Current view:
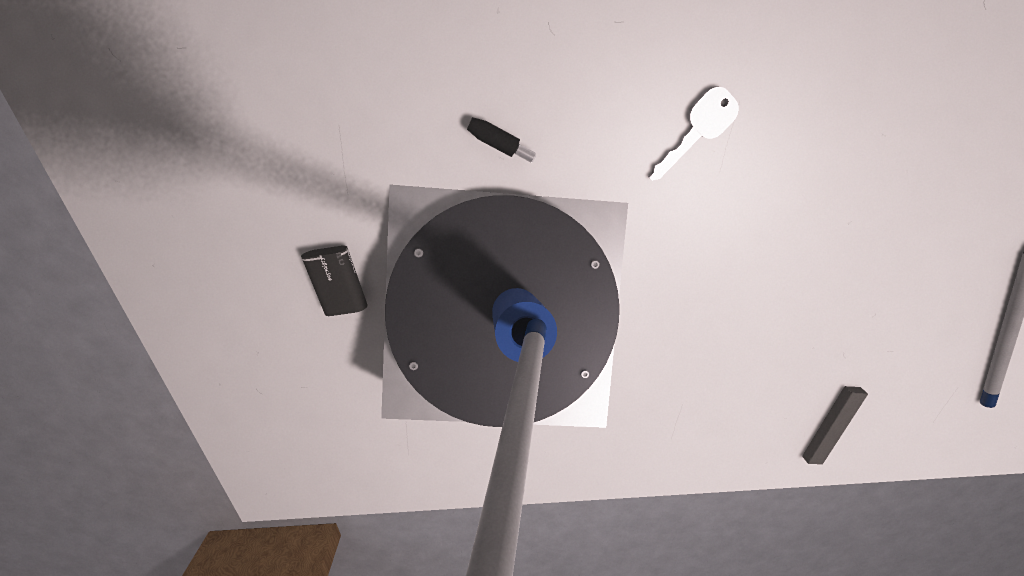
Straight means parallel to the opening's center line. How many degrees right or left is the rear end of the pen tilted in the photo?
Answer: 11° left.
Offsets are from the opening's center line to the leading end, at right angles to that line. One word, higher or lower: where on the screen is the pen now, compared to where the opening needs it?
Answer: higher
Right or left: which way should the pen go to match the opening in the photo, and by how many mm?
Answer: Left, 4.3 mm
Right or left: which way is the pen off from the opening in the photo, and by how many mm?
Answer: Right, 4.3 mm
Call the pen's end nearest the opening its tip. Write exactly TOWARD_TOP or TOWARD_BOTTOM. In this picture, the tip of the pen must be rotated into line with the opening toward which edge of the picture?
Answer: TOWARD_BOTTOM
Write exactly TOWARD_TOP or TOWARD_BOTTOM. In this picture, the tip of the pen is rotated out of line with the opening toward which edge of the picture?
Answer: TOWARD_TOP
